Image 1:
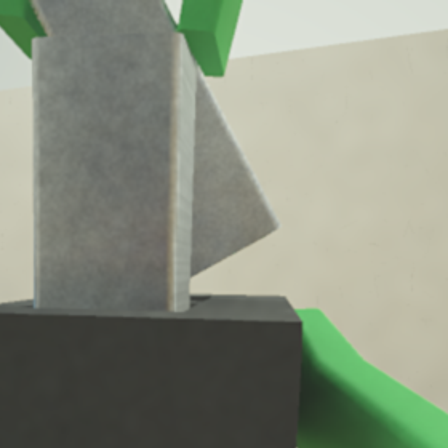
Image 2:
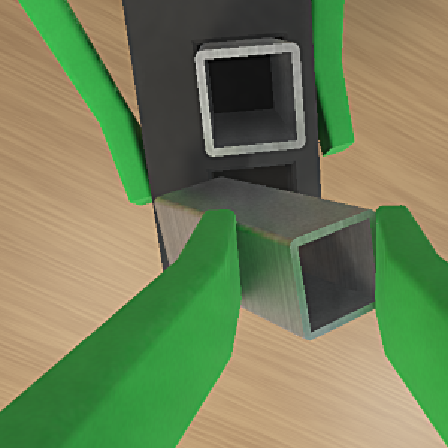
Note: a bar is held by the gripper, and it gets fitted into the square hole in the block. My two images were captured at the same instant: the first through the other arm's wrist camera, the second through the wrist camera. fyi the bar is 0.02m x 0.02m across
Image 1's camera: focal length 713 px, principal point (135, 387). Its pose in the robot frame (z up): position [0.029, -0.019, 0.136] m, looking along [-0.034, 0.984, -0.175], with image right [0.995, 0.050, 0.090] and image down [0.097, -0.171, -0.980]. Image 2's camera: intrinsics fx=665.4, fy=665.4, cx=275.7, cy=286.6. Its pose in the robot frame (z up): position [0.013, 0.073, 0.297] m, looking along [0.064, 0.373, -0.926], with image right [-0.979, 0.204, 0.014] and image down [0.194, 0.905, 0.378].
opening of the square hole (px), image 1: (149, 297)
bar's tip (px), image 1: (228, 256)
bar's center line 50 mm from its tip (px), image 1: (98, 10)
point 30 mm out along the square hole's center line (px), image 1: (152, 133)
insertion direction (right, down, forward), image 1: [-0.02, 0.99, 0.17]
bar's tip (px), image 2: (198, 225)
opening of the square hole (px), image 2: (255, 208)
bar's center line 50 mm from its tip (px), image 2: (324, 269)
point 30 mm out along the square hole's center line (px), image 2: (263, 243)
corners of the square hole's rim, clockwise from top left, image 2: (211, 172), (292, 164), (297, 241), (220, 249)
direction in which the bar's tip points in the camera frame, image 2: [-0.57, -0.24, 0.79]
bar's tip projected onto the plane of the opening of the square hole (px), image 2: (199, 216)
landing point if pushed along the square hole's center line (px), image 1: (227, 298)

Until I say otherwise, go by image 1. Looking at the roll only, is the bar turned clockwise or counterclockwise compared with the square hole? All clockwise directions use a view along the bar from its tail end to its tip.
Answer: counterclockwise

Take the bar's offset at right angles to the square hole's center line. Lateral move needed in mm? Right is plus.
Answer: -15 mm

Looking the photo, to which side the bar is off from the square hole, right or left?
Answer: Right

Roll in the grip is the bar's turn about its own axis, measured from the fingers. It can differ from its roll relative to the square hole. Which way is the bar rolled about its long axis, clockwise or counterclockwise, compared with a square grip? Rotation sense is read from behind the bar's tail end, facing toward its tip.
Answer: counterclockwise

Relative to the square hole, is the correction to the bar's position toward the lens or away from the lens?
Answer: Away from the lens

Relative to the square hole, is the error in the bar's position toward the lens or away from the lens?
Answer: Toward the lens

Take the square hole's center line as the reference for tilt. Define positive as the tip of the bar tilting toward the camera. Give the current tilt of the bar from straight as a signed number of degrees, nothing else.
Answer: 1.6

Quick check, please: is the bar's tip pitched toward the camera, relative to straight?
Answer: Yes

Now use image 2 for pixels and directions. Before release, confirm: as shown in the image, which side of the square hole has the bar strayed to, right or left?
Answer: Left

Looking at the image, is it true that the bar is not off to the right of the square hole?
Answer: Yes
